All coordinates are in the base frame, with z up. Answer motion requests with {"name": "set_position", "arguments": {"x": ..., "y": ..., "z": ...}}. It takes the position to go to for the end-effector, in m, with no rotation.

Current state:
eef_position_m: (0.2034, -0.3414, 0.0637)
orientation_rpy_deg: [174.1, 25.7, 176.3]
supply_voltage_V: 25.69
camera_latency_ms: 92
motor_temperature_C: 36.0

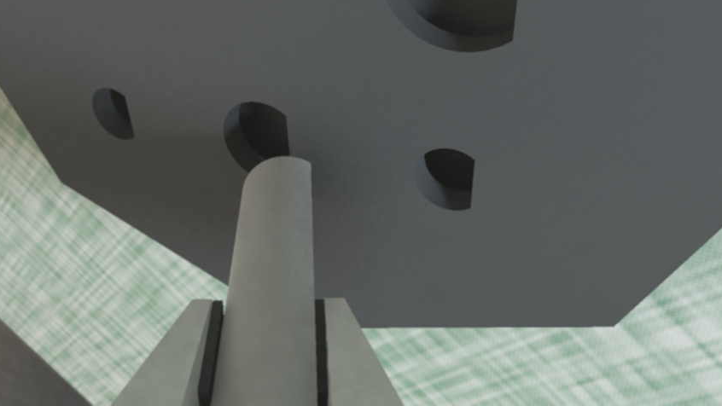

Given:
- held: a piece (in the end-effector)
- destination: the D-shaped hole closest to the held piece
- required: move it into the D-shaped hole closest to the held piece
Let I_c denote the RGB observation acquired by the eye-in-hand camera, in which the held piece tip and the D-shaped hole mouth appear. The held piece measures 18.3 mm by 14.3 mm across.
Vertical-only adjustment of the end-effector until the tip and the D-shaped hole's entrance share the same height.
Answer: {"name": "set_position", "arguments": {"x": 0.2034, "y": -0.3414, "z": 0.0567}}
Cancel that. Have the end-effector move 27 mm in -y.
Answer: {"name": "set_position", "arguments": {"x": 0.2034, "y": -0.3684, "z": 0.0637}}
